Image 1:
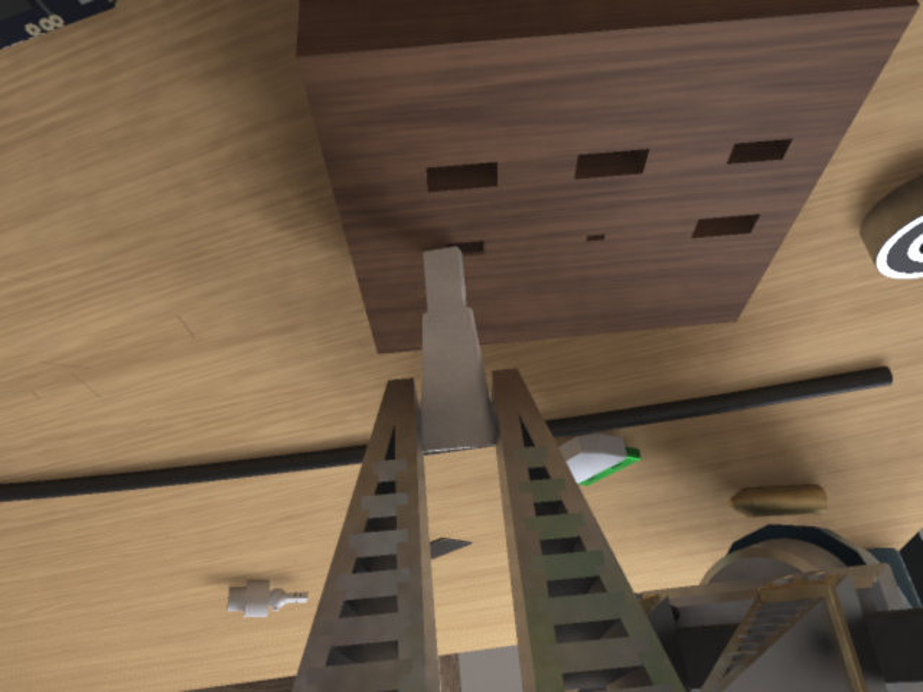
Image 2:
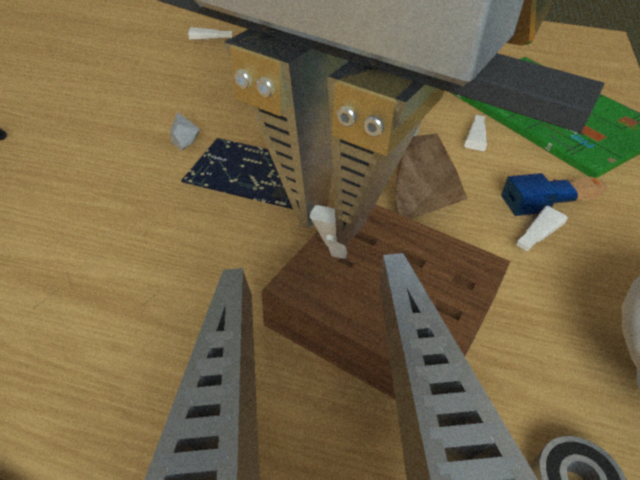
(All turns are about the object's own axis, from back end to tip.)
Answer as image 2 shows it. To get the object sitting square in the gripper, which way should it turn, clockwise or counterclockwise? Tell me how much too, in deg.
14° clockwise
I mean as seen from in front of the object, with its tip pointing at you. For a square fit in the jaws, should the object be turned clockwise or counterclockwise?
Counterclockwise
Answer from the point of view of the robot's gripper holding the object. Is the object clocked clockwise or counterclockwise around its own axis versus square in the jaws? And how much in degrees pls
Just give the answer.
14° counterclockwise
